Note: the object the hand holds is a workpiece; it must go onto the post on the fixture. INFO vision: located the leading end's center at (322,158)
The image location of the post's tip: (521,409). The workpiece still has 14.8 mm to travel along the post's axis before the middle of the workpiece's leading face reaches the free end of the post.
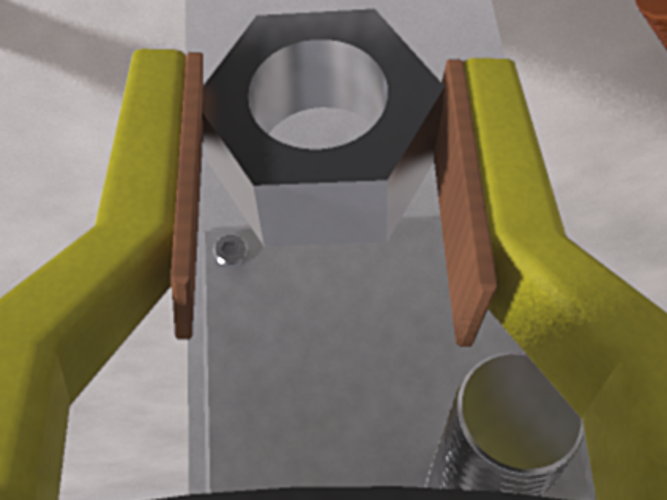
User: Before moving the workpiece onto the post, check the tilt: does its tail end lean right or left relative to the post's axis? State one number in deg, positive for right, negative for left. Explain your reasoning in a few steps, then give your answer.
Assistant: Leading end at (322,158)
10 mm back along its center line: (319,110)
If it were straight, that would be at (324,112)
The difference has a component of 6.2 px left
At about 8.27 px/mm, that's 6.2 / 8.27 = 0.7 mm
Its tail end leans asin(0.7 / 10) = 4° that way, so its leading end points right
Answer: -4
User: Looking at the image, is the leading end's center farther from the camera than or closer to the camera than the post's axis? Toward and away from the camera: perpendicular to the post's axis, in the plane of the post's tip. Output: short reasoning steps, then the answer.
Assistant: Leading end at (322,158), post at (521,409)
Gap along the axis ≈ 14.8 mm
Pushed straight on, it lands at (320,216)
Its miss has a component of 138.4 px farther from the camera
Scale that way ≈ 6.9 px/mm
Offset = 138.4 / 6.9 = 20.1 mm
Answer: Farther
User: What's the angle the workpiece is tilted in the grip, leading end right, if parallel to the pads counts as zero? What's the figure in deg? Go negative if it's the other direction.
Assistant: 7
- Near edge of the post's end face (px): (512,466)
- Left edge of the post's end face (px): (462,394)
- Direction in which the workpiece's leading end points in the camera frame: [0.10, 0.60, 0.79]
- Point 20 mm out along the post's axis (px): (554,344)
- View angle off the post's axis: 23 degrees
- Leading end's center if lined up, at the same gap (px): (544,363)
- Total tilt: 4 degrees
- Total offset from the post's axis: 36.6 mm
